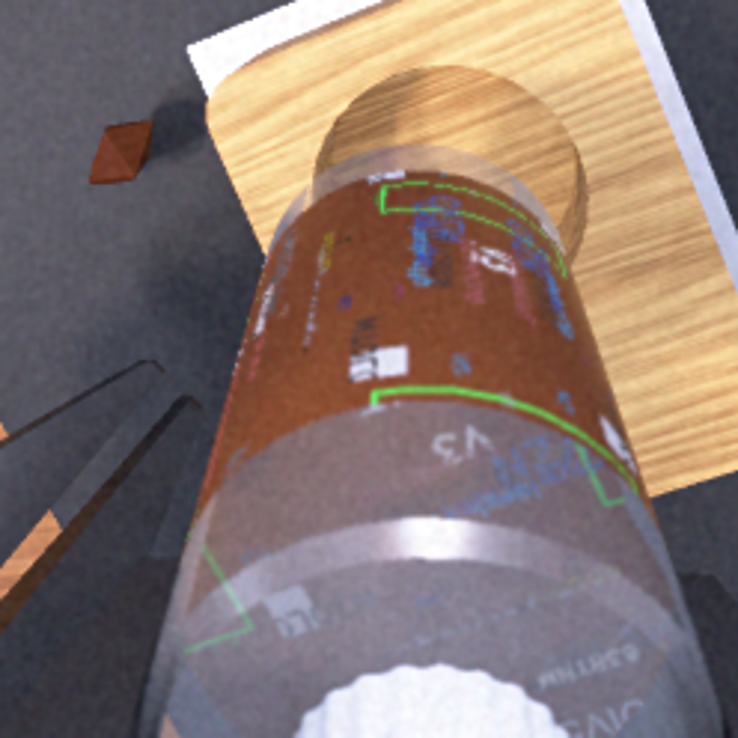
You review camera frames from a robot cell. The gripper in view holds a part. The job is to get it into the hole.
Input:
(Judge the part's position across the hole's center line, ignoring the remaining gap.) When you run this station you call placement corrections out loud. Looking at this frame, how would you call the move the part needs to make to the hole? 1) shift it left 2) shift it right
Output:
2

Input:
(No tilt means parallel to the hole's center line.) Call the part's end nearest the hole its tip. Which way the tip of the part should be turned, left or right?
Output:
It should be turned to the right.

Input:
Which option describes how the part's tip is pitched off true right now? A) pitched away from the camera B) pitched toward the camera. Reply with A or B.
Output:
B

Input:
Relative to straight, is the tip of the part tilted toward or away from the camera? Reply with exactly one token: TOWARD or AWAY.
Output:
TOWARD

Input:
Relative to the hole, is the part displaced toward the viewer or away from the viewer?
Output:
Away from the viewer
